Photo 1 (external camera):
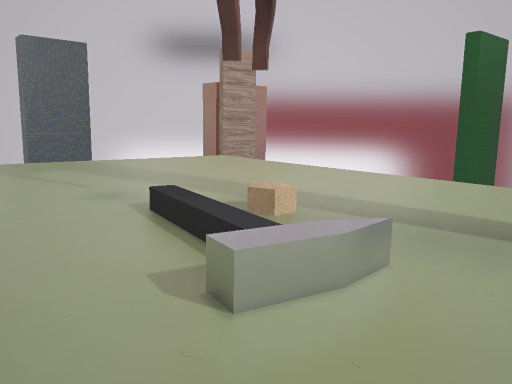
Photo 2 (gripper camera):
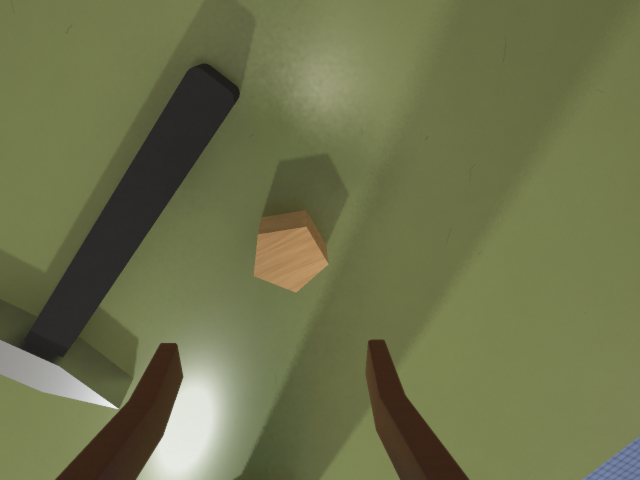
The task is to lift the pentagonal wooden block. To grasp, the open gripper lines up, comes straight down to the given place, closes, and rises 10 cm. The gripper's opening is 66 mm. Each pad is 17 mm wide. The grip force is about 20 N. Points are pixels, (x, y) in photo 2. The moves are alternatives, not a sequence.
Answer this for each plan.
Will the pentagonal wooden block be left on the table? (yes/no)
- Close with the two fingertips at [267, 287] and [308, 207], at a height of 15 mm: no
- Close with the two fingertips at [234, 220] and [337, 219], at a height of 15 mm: no
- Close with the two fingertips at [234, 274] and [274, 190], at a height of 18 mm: yes
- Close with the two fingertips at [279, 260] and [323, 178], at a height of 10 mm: yes
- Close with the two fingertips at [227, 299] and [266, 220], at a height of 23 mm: yes
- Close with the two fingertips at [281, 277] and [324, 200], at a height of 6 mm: no
